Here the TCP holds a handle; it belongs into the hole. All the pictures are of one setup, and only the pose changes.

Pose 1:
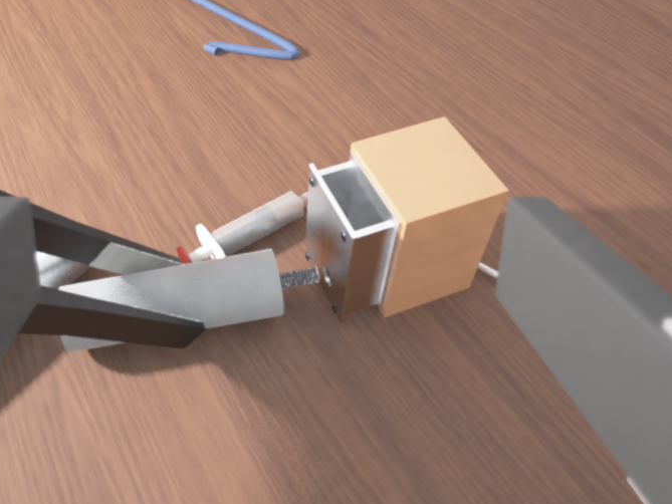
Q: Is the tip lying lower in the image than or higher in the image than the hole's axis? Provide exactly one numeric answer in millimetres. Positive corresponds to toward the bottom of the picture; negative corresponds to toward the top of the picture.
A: -2.2
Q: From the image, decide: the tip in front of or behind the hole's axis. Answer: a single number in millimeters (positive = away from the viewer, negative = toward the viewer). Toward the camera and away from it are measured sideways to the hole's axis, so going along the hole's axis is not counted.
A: 1.2

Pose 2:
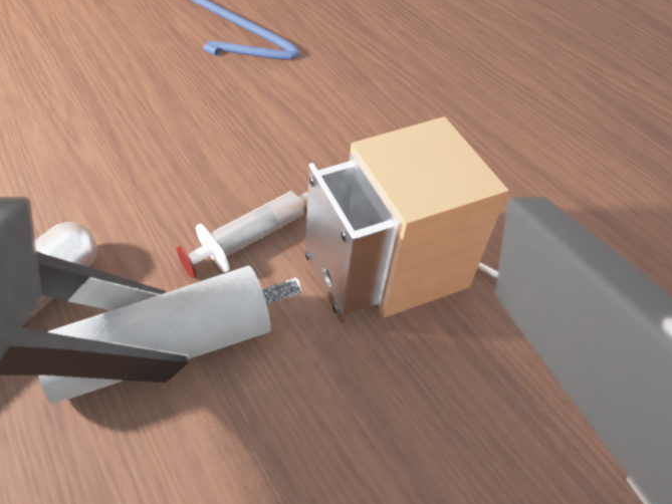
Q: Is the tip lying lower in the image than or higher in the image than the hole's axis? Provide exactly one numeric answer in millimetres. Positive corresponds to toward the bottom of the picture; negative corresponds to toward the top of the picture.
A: 0.0
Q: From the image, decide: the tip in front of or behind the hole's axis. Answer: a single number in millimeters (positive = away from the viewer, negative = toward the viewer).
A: 0.0

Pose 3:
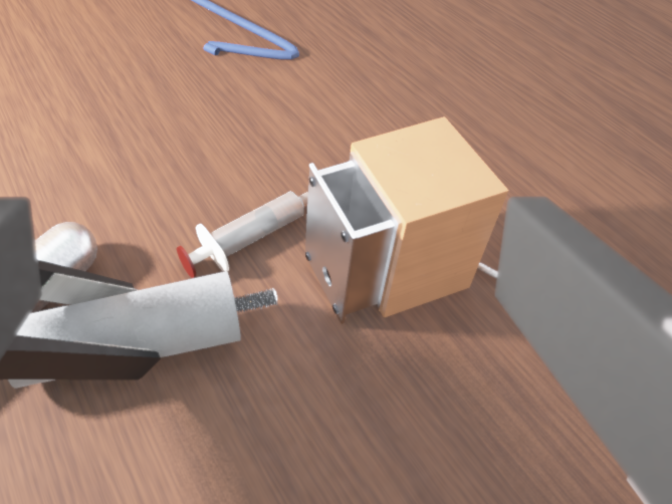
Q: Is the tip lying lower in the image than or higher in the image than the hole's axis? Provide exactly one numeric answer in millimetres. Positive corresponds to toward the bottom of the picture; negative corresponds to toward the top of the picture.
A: 1.4
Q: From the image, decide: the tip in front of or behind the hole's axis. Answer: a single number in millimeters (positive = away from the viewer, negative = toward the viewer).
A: -3.2

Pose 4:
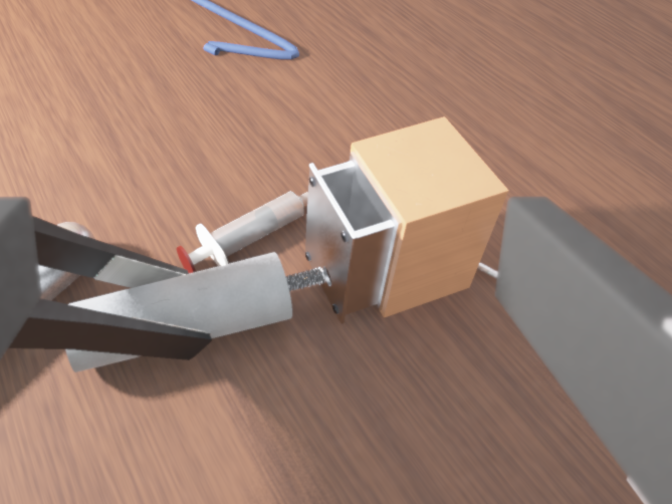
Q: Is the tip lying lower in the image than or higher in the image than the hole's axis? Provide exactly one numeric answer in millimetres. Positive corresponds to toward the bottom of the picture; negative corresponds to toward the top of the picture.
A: -1.1
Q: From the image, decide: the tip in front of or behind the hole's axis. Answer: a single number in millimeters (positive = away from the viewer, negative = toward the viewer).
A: -0.7
